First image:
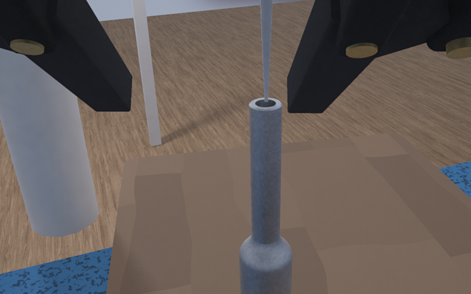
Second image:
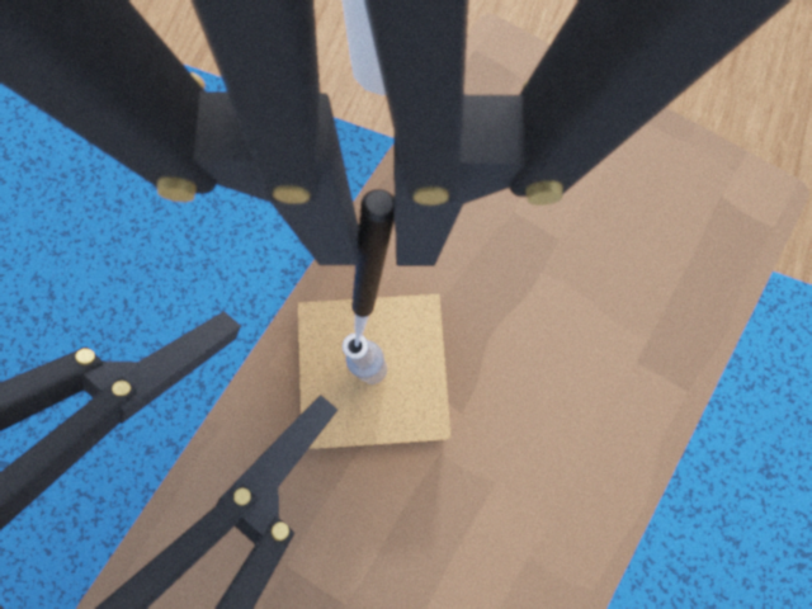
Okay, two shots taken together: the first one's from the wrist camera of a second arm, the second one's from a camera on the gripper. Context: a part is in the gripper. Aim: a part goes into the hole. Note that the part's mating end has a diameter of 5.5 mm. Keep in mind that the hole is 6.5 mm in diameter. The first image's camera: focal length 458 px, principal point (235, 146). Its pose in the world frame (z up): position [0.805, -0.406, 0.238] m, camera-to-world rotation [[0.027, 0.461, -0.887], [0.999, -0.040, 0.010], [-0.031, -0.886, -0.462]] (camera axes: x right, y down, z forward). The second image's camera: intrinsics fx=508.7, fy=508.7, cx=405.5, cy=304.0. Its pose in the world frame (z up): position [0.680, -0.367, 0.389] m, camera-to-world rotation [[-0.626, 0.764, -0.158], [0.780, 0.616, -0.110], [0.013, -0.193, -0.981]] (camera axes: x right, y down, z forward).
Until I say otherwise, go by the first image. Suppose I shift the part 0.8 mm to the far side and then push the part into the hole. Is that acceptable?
No. That move goes the wrong way. Tilt the part's top 9° to the near side, pivoting on its tip. Move the part 0.8 mm to the near side. Then push it straight in.
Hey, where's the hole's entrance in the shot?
(265, 103)
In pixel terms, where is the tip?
(266, 101)
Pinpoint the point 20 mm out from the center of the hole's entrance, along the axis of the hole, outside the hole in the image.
(265, 39)
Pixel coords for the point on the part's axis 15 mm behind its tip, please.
(266, 52)
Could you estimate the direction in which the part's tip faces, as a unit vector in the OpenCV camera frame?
[0.02, 0.95, 0.31]
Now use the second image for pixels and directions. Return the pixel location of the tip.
(356, 344)
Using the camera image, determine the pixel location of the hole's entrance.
(355, 346)
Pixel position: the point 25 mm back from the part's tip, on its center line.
(359, 328)
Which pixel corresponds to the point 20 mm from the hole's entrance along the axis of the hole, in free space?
(350, 339)
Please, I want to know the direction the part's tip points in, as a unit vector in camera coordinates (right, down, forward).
[-0.13, 0.31, 0.94]
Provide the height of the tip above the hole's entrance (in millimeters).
0.2
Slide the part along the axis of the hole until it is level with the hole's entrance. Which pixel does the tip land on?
(356, 345)
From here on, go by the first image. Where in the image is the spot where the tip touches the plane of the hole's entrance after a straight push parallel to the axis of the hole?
(266, 102)
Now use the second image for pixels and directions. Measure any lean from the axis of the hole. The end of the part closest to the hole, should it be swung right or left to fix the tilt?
It should be swung right.
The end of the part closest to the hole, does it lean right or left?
It leans left.
